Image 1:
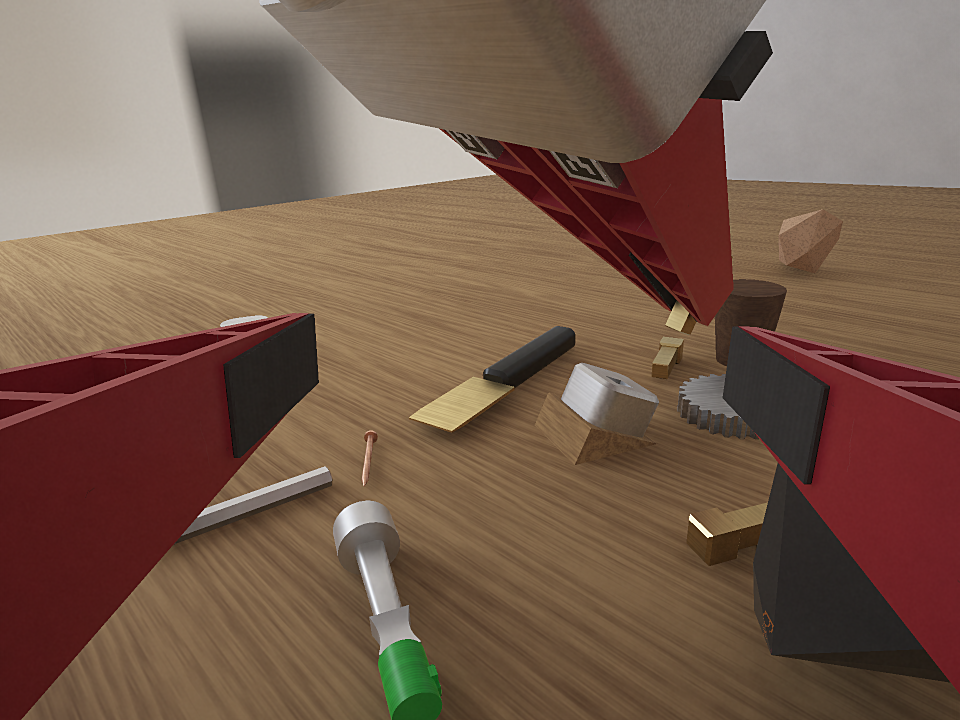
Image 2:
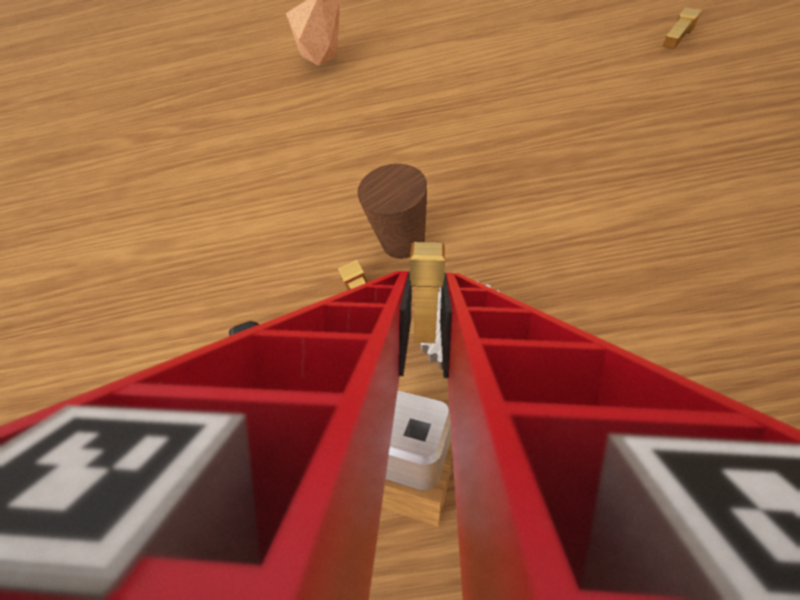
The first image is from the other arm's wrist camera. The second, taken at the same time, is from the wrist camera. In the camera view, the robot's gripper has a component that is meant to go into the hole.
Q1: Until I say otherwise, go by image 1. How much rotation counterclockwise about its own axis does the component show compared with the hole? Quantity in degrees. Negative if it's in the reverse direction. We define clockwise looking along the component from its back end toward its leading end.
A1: 15
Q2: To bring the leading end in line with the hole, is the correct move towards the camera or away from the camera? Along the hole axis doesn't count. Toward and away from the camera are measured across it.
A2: towards
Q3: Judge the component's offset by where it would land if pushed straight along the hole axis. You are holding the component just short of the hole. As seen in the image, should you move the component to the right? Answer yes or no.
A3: No
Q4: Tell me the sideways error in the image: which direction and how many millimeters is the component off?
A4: Right, 12 mm
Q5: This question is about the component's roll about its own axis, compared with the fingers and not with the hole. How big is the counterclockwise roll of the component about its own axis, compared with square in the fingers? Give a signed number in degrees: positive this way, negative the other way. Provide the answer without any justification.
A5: 0
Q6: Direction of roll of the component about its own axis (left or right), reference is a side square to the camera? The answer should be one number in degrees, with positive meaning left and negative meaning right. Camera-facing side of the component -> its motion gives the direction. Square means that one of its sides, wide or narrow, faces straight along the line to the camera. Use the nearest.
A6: 32
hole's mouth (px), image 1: (619, 381)
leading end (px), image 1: (677, 330)
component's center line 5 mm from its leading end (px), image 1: (682, 319)
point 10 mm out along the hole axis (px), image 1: (629, 358)
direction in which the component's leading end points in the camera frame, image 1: [-0.36, 0.91, 0.21]
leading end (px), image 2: (424, 337)
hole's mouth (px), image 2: (417, 429)
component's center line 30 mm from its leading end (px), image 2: (427, 263)
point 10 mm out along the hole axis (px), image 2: (417, 410)
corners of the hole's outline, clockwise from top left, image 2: (409, 418), (431, 423), (425, 442), (402, 435)
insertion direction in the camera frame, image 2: [0.01, 0.82, 0.57]
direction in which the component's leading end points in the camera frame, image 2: [0.01, 0.82, 0.57]
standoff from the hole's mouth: 26 mm
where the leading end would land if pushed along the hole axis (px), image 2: (423, 388)
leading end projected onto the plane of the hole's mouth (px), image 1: (650, 389)
